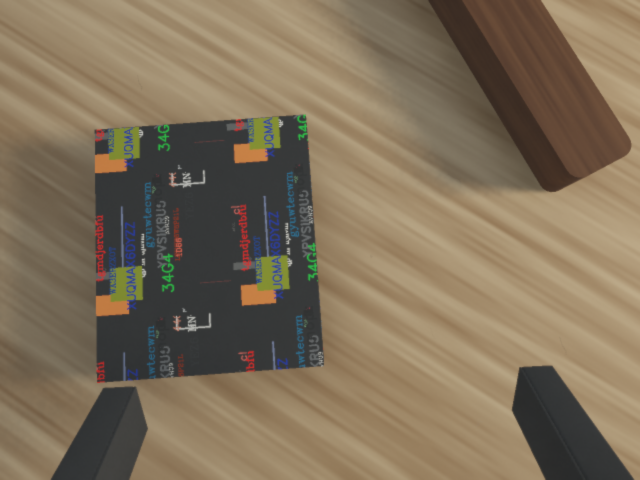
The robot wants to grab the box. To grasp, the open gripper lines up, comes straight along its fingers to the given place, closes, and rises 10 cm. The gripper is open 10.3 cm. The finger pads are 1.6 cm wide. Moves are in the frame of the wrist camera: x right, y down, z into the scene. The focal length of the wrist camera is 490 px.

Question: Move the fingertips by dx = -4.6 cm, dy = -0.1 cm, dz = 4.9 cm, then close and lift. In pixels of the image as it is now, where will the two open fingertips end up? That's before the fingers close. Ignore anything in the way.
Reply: (67, 360) and (341, 346)

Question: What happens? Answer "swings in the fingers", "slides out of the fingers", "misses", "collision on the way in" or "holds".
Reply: holds
